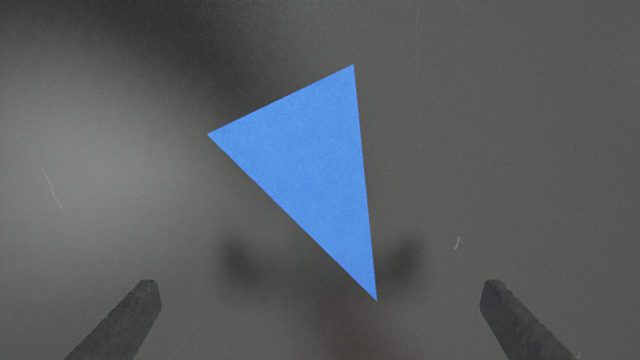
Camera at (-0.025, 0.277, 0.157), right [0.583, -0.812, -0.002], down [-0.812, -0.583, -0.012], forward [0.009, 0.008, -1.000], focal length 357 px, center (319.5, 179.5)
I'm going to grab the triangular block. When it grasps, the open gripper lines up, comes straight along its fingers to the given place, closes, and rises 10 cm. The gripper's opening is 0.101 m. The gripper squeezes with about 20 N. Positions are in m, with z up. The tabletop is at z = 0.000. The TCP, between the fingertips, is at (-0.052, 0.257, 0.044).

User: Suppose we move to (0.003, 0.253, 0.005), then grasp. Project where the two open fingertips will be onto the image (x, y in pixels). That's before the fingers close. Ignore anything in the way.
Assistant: (285, 163) and (524, 163)

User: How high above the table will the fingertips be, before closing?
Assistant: 0.005 m

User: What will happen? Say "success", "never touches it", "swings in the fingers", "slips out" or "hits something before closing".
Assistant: hits something before closing

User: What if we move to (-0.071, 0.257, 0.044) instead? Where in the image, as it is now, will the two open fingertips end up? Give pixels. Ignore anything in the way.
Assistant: (124, 342) and (447, 342)

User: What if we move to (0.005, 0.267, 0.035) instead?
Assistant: (246, 130) and (542, 130)

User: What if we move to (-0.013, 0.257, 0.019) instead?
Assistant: (248, 191) and (511, 191)

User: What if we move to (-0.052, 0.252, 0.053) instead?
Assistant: (159, 312) and (508, 313)

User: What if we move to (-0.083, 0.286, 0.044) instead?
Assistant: (26, 319) and (348, 319)

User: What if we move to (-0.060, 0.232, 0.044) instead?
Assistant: (208, 359) and (531, 359)
